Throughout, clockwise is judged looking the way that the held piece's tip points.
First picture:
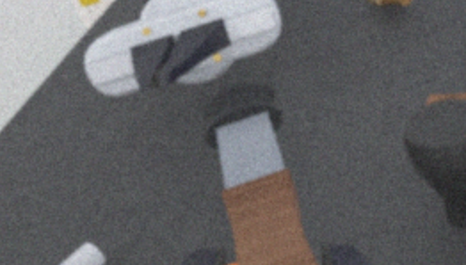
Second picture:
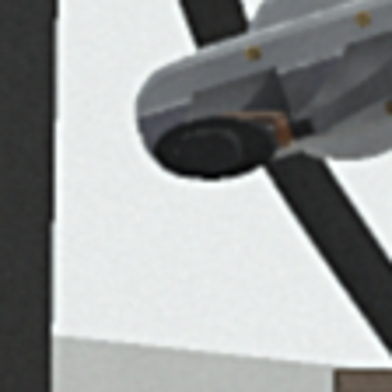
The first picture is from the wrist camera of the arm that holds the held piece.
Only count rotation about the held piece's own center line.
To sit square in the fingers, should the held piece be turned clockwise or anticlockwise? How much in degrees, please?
Clockwise, 16°
